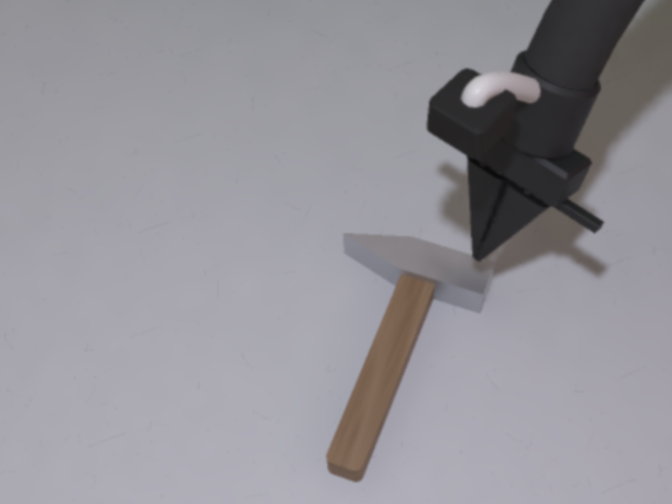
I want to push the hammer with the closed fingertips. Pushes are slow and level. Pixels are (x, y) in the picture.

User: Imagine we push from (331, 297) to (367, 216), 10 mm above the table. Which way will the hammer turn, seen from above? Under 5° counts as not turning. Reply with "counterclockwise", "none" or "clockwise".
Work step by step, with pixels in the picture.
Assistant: In the picture, it goes mostly up.
The center of mass is at (425, 278).
The push's line passes left of the center of mass.
Pushing up, left of the center of mass, turns it clockwise.
Answer: clockwise
